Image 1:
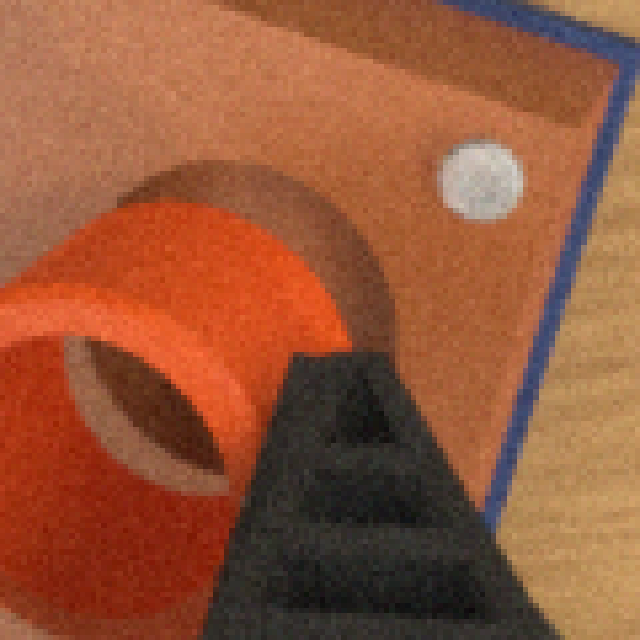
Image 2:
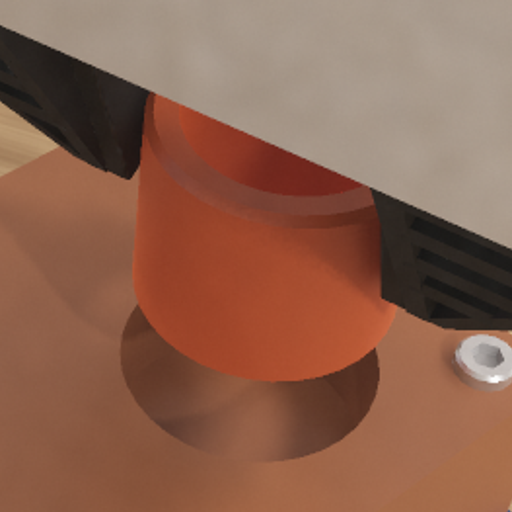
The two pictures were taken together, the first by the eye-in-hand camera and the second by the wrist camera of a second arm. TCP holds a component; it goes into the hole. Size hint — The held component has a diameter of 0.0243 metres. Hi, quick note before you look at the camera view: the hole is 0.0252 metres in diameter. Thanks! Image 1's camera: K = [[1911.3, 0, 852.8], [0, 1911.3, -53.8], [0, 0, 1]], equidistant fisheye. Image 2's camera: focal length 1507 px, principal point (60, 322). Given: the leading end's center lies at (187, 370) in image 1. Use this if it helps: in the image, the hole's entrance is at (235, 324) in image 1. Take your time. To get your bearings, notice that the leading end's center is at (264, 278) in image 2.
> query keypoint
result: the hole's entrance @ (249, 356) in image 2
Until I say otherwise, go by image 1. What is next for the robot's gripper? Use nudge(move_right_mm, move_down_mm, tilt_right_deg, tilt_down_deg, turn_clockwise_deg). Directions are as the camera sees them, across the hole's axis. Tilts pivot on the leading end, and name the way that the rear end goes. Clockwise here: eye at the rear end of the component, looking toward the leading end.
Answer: nudge(0.0, 0.3, 0, 0, 0)
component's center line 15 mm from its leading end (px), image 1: (110, 453)
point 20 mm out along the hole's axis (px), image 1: (143, 421)
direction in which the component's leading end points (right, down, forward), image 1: [0.00, -0.14, 0.99]
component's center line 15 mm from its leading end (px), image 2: (285, 156)
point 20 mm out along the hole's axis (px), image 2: (275, 208)
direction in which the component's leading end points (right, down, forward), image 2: [-0.02, 0.66, 0.75]
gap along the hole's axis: 10.9 mm
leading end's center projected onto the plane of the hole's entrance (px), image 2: (250, 355)
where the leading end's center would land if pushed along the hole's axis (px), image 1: (235, 321)
